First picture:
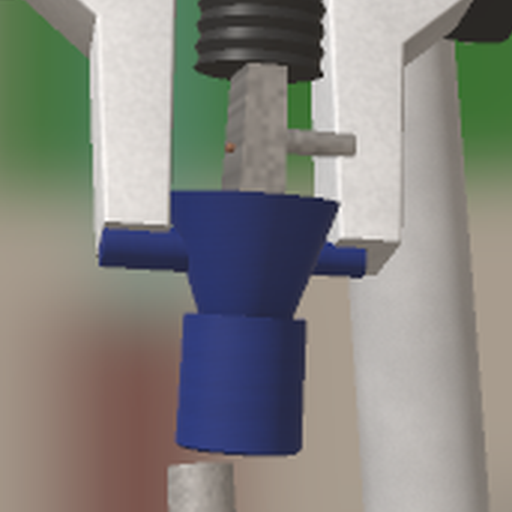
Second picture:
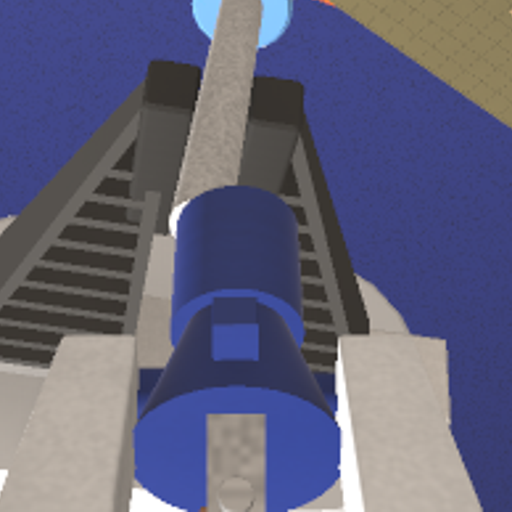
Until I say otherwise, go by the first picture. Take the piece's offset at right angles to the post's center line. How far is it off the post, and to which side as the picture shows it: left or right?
4 mm to the right

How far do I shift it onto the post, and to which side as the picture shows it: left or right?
4 mm to the left

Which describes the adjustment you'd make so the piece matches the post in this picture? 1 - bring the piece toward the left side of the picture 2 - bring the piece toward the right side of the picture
1

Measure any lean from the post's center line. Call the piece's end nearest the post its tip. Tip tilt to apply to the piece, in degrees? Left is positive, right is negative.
-7°

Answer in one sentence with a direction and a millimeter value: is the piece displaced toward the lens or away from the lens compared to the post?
It is displaced 2 mm away from the lens.

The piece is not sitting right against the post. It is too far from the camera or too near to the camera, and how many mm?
Too far from the camera, by 2 mm.

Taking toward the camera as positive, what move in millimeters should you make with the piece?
2 mm

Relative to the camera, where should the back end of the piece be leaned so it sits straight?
Away from the camera

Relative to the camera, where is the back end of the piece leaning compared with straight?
Toward the camera

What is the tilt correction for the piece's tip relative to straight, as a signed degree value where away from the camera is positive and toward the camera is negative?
-10°
